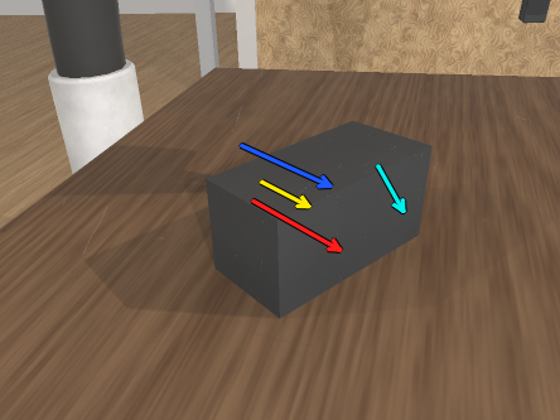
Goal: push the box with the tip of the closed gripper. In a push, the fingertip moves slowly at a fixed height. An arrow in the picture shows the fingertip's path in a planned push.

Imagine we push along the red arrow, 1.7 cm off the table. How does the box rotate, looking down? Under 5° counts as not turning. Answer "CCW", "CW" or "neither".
CCW
